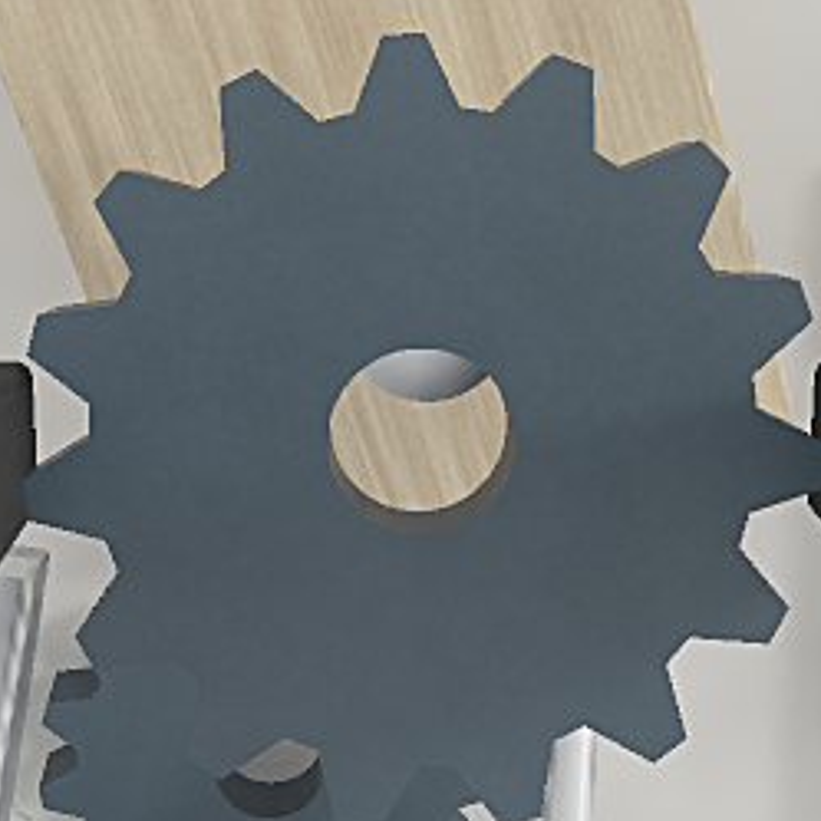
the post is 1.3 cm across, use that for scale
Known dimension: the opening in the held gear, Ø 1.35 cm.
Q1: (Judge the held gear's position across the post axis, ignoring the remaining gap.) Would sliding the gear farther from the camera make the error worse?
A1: Yes
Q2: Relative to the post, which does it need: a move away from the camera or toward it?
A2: toward
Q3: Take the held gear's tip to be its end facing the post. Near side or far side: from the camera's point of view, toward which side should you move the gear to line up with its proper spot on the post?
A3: Near side
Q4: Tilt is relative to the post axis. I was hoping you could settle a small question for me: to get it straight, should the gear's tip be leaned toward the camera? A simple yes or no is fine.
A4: Yes
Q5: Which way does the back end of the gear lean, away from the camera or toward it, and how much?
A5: Toward the camera, 12 degrees.
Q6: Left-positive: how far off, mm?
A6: 2.6 mm
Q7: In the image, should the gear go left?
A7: No
